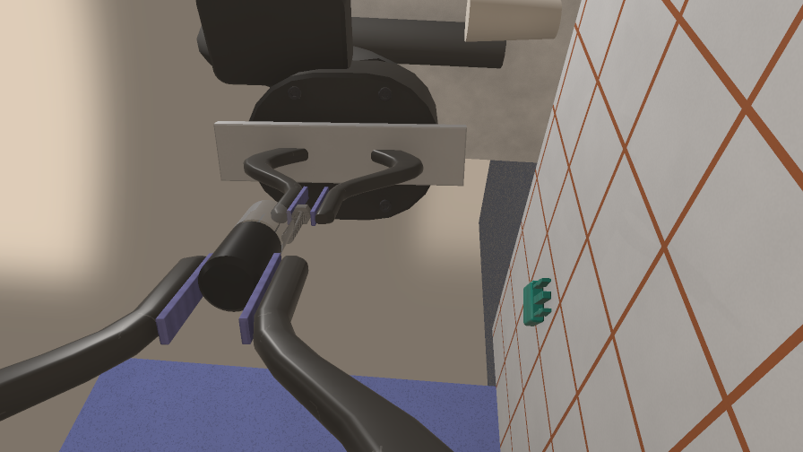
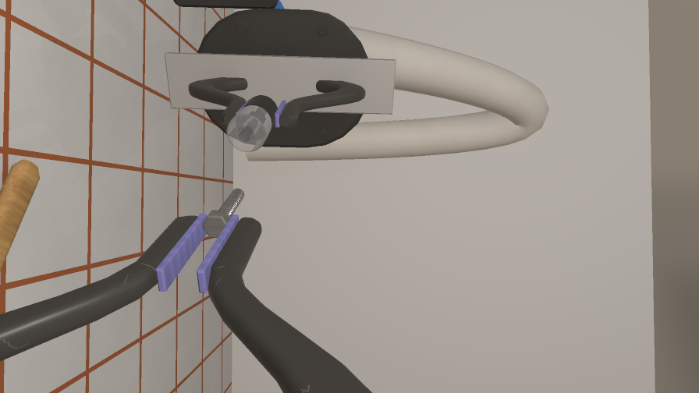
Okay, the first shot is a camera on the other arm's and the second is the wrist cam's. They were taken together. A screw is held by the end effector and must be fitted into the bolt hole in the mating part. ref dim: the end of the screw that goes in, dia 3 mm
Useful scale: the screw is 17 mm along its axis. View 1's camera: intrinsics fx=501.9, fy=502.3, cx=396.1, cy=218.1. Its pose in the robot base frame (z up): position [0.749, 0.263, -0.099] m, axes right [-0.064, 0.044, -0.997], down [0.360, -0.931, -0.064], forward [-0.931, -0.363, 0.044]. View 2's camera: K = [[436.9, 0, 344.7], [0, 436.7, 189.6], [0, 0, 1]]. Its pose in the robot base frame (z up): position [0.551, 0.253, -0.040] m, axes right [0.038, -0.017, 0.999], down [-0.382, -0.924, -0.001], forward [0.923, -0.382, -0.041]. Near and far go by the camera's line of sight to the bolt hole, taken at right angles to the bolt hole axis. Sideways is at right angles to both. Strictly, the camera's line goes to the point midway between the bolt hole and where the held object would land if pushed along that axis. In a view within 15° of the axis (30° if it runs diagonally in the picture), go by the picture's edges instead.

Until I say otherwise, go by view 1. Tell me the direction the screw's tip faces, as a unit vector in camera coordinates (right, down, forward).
[-0.06, 0.38, -0.92]

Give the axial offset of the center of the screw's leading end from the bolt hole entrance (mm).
14.7 mm

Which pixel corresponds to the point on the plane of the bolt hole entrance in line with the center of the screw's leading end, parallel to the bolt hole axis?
(272, 266)

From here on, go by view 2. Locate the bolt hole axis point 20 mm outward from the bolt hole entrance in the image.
(228, 159)

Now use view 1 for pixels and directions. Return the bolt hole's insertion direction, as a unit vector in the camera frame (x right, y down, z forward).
[0.00, 0.36, -0.93]

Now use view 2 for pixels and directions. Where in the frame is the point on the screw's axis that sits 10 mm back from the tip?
(225, 212)

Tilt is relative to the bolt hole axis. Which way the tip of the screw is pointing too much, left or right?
It points too much to the right.

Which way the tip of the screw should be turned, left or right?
It should be turned to the left.

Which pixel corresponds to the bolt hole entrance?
(246, 133)

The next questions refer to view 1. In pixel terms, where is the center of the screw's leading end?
(287, 238)

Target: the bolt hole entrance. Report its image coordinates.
(269, 222)

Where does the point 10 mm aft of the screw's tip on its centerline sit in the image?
(297, 222)

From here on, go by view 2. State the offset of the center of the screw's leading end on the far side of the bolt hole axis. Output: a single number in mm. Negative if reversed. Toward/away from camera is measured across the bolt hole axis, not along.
8.4

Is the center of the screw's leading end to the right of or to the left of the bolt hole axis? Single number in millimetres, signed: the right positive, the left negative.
5.6

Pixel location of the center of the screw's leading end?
(238, 194)

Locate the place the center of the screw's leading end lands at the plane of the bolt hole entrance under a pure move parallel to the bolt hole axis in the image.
(249, 171)
